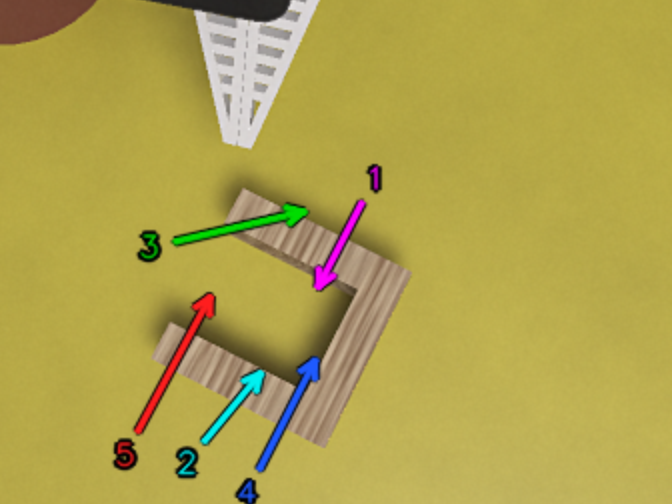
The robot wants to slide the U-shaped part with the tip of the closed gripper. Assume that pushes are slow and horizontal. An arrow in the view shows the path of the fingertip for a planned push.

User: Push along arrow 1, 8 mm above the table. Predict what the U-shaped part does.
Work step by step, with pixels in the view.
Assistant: The push goes from (361, 203) to (318, 286).
In the view, it goes mostly down.
The center of mass is at (299, 326).
The push's line passes through the center of mass.
Pushing down, through the center of mass, slides it with almost no turn.
Answer: It slides along with almost no turn.
